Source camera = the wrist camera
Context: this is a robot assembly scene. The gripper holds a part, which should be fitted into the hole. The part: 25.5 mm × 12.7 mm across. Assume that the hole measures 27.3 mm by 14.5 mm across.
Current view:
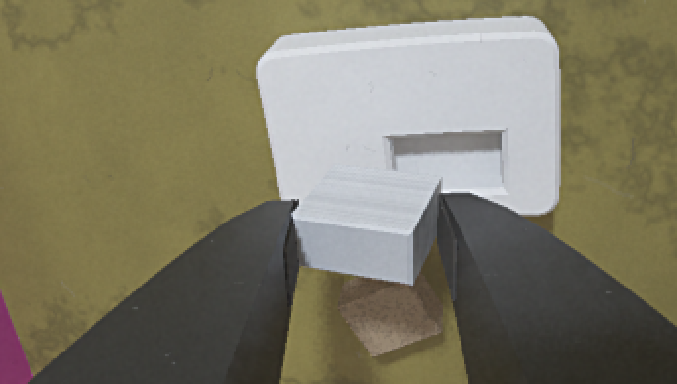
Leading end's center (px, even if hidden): [388, 193]
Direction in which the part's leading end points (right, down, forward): [0.44, -0.52, 0.73]
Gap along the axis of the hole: 11.0 mm
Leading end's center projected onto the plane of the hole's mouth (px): [392, 172]

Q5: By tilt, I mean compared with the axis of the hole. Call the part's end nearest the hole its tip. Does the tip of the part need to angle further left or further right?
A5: Further left

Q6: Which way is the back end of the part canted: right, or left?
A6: It's canted left.

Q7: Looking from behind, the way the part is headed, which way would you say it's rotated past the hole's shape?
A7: Clockwise.

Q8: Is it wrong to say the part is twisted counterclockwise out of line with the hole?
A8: Yes

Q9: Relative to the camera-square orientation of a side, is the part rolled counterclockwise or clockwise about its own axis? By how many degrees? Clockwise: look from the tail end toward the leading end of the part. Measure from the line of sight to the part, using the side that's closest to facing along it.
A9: 30.2 degrees counterclockwise
